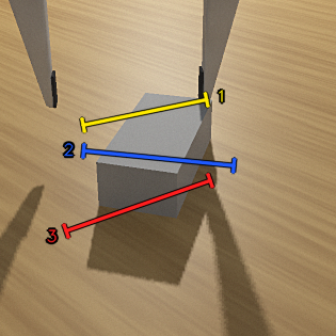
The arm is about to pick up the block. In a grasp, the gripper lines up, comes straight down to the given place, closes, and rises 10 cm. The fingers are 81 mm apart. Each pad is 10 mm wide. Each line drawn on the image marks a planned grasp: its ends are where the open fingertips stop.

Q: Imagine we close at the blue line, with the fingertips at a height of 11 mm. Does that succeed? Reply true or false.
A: true
